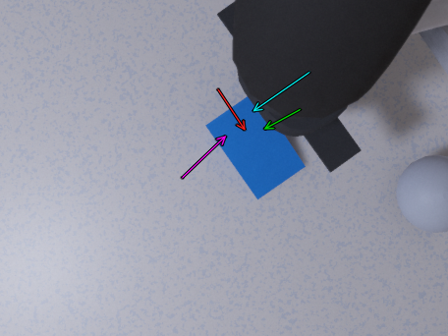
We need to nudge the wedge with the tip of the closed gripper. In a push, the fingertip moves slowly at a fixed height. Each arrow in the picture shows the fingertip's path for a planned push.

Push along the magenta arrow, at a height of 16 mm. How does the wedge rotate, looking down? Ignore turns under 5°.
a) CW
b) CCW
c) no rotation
a
